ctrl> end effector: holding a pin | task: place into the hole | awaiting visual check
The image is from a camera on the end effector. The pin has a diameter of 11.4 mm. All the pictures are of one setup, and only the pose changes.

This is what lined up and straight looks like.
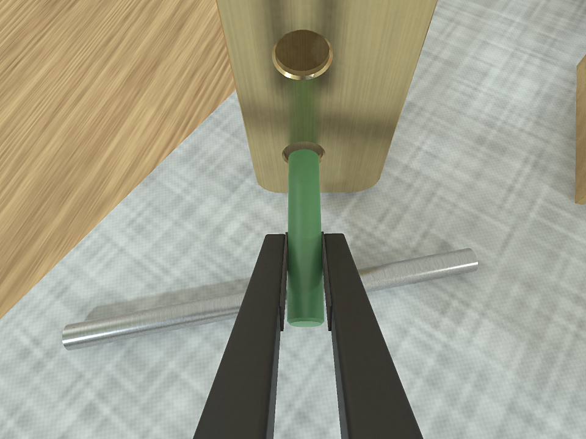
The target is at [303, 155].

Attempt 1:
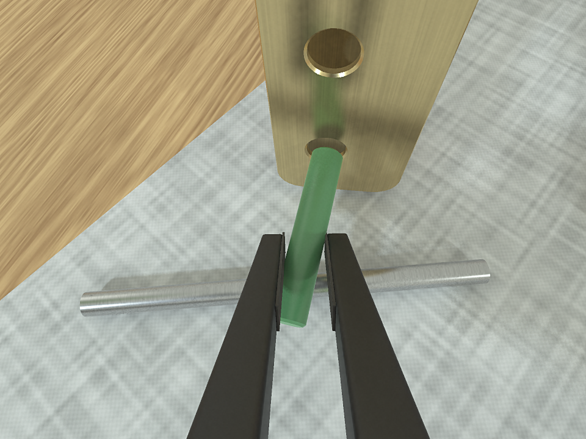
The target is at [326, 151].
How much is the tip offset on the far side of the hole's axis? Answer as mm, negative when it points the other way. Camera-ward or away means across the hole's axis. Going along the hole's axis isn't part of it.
-4.0
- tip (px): [327, 154]
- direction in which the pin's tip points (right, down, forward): [0.23, -0.91, 0.33]

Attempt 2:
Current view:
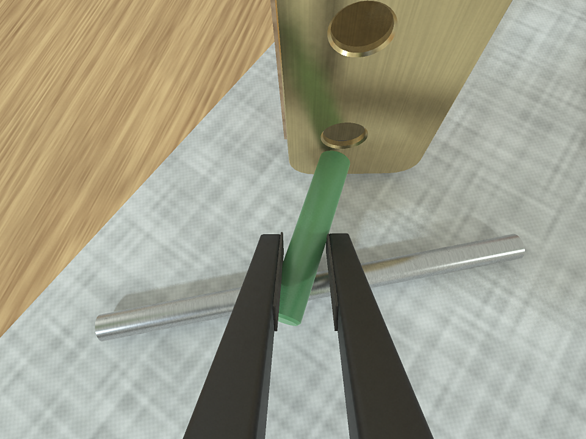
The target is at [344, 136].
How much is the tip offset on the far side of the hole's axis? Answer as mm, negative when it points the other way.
9.6
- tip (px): [335, 158]
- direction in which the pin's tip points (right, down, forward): [0.31, -0.87, 0.39]

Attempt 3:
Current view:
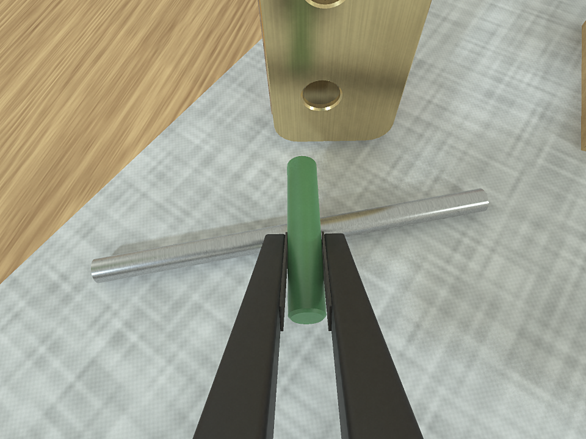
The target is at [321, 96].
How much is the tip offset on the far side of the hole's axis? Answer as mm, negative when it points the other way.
10.1
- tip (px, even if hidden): [301, 164]
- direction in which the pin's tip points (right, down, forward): [-0.01, -0.82, 0.58]

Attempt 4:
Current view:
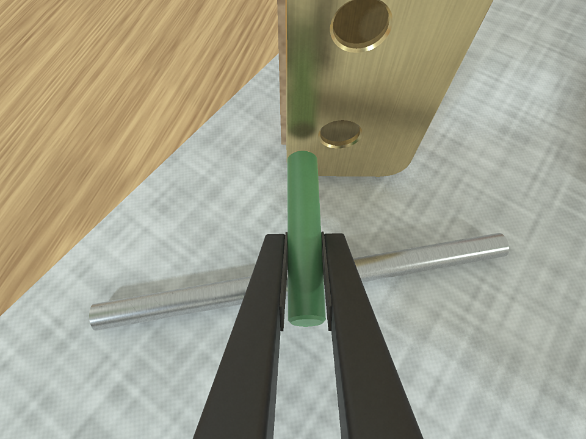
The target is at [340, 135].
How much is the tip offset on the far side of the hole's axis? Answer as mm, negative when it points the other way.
4.8
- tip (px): [302, 158]
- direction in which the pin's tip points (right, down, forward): [-0.01, -0.88, 0.48]

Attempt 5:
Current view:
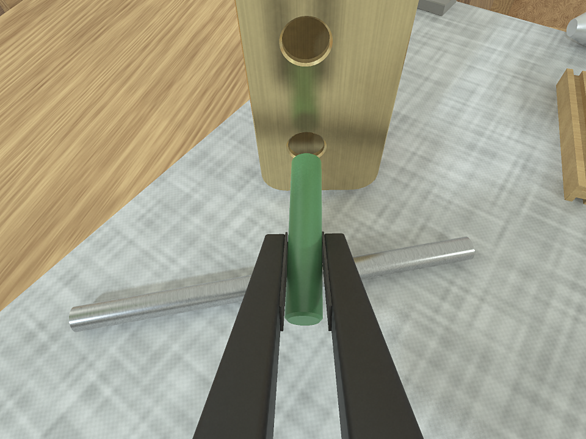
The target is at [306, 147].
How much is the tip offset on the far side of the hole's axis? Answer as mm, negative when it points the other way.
-2.9
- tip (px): [306, 161]
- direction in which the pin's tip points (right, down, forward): [0.03, -0.85, 0.53]

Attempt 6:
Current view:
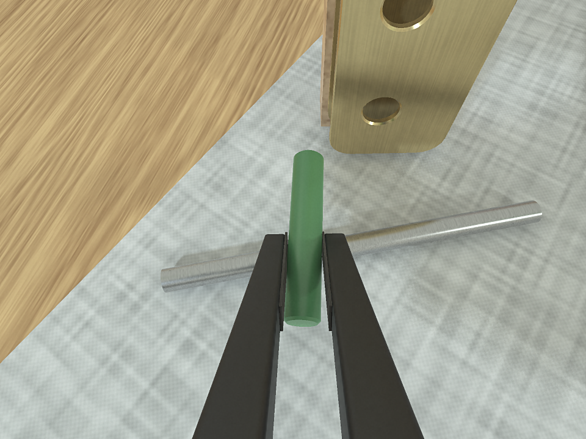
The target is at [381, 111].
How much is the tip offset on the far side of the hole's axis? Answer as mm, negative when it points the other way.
-5.6
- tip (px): [308, 157]
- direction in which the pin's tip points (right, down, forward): [0.05, -0.89, 0.46]

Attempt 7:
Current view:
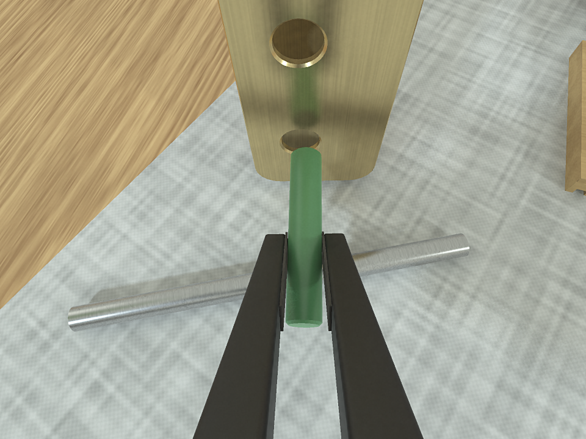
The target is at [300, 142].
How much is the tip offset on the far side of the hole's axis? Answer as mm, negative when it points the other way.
-3.3
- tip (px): [306, 154]
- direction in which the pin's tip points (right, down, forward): [0.02, -0.92, 0.40]
